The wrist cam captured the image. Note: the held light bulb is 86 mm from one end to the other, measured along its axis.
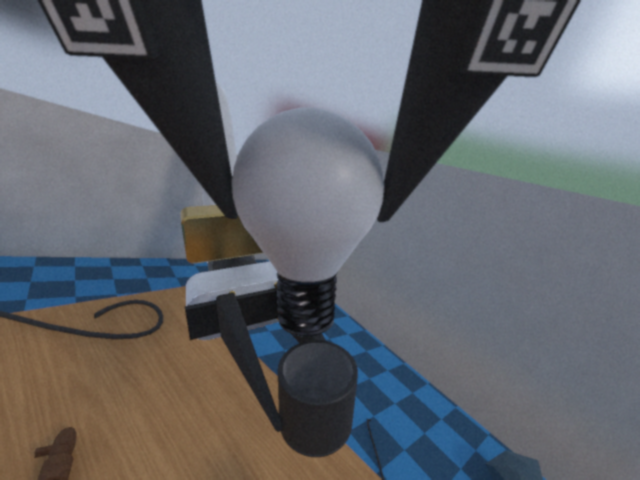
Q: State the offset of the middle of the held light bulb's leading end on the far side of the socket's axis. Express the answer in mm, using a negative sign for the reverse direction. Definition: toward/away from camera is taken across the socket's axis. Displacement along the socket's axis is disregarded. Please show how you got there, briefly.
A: Leading end at [306, 319], socket at [317, 367]
Gap along the axis ≈ 6.4 mm
Pushed straight in, it lands at [306, 330]
Its miss has a component of 36.0 px away from the camera
Scale that way ≈ 1.72 px/mm
Offset = 36.0 / 1.72 = 20.9 mm
Answer: 20.9

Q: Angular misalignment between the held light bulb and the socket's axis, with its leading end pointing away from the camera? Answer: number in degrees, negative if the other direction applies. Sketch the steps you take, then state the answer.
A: Leading end at [306, 319]
50 mm back along its center line: [308, 210]
If it were straight, that would be at [308, 212]
The difference has a component of 1.5 px away from the camera
At about 0.73 px/mm, that's 1.5 / 0.73 = 2.1 mm
Its back end leans asin(2.1 / 50) = 2° that way, so its leading end points towards the camera
Answer: -2

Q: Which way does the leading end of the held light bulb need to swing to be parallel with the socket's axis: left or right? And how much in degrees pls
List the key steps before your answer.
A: Leading end at [306, 319]
50 mm back along its center line: [308, 210]
If it were straight, that would be at [308, 212]
The difference has a component of 0.3 px left
At about 2.59 px/mm, that's 0.3 / 2.59 = 0.1 mm
Its back end leans asin(0.1 / 50) = 0° that way
Answer: 0 degrees
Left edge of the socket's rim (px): [283, 366]
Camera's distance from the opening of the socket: 12.0 cm
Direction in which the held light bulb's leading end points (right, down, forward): [-0.03, 0.94, 0.34]
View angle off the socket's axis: 44 degrees
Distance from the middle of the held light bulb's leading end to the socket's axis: 21.6 mm
